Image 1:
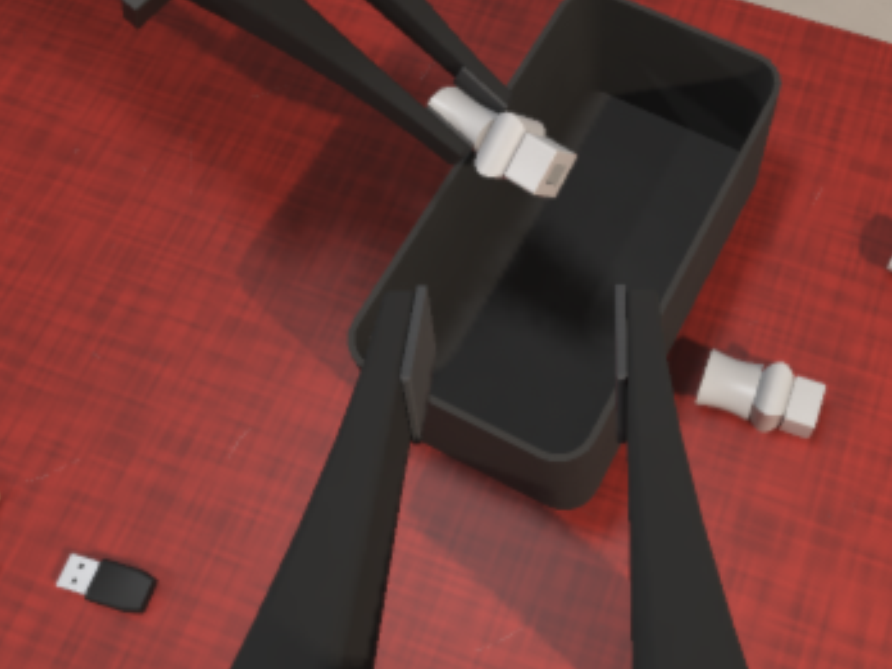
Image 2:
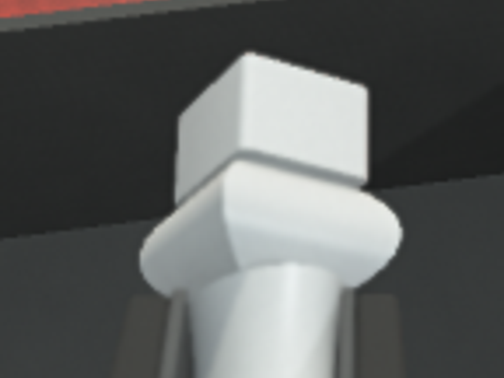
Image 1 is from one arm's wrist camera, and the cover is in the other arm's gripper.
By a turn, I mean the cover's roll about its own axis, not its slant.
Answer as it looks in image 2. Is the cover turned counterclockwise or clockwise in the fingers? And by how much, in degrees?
clockwise, 31 degrees
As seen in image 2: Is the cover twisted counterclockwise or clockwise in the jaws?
clockwise
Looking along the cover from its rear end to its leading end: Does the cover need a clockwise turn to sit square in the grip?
no
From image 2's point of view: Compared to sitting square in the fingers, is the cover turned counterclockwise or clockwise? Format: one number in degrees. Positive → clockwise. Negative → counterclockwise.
31
